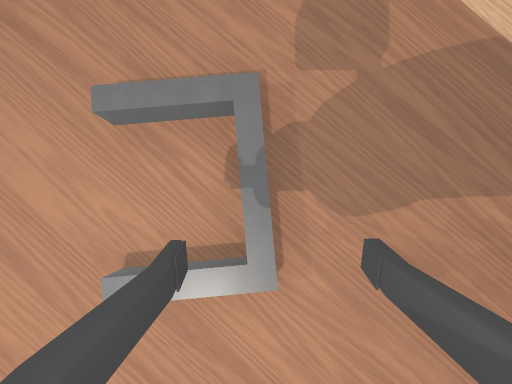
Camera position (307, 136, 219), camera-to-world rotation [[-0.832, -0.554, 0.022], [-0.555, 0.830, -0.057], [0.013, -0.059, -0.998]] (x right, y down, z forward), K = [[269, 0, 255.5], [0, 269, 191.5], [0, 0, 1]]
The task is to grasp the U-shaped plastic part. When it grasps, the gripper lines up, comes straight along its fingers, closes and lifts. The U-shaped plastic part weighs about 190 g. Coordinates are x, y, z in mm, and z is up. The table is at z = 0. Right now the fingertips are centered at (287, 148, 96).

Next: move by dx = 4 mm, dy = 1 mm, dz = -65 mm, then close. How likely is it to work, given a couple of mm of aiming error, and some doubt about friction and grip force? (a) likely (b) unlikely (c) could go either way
c

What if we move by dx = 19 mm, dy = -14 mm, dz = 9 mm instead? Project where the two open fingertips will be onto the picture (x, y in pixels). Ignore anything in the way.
(162, 204) and (349, 203)

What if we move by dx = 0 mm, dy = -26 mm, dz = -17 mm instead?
(223, 207) and (374, 206)
